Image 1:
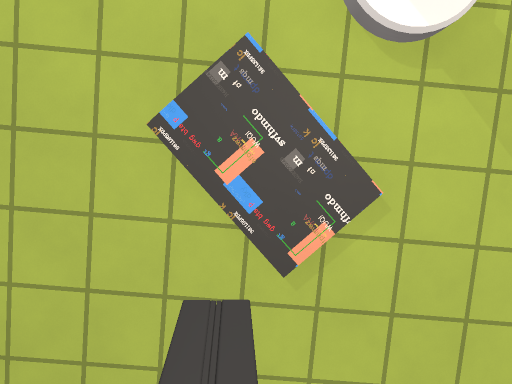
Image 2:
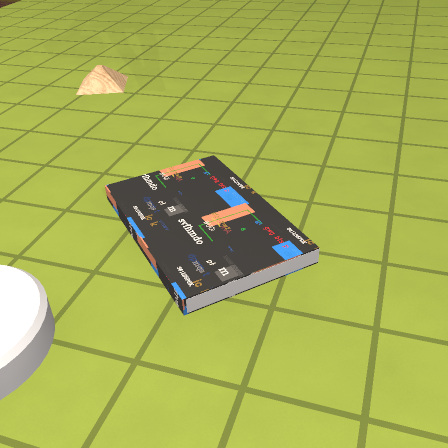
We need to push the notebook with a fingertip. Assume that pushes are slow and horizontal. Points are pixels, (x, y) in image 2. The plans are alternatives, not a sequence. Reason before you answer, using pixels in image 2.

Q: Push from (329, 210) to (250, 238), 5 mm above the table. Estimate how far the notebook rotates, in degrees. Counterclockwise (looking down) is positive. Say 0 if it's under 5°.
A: Center of mass: (201, 220)
Looking along the push, its line passes 32 mm left of the center of mass.
Pushing on the left turns it clockwise.
Answer: -18

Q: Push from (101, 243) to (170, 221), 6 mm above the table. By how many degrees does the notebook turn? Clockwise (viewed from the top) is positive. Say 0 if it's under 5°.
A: Center of mass: (201, 220)
Looking along the push, its line passes 9 mm left of the center of mass.
Pushing on the left turns it clockwise.
Answer: 10

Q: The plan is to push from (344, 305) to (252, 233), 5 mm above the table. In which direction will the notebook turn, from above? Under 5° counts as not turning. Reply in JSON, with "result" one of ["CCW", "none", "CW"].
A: Center of mass: (201, 220)
Looking along the push, its line passes 19 mm right of the center of mass.
Pushing on the right turns it counterclockwise.
Answer: {"result": "CCW"}
